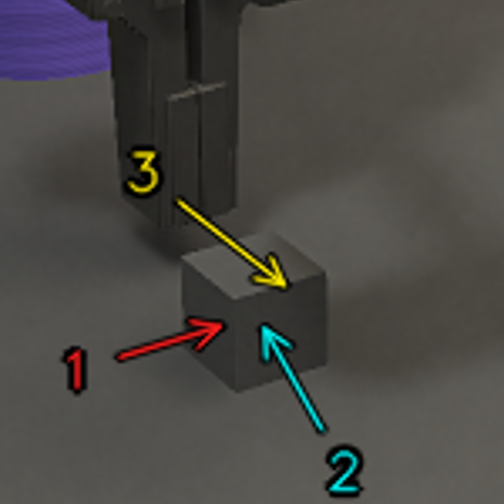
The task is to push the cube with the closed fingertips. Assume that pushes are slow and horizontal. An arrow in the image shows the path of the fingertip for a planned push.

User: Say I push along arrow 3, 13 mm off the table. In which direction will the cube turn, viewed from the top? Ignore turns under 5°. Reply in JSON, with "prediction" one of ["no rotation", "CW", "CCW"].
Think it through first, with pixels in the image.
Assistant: The push goes from (178, 201) to (284, 284).
In the image, it goes mostly right.
The center of mass is at (254, 310).
The push's line passes above the center of mass.
Pushing right, above the center of mass, turns it clockwise.
Answer: {"prediction": "CW"}
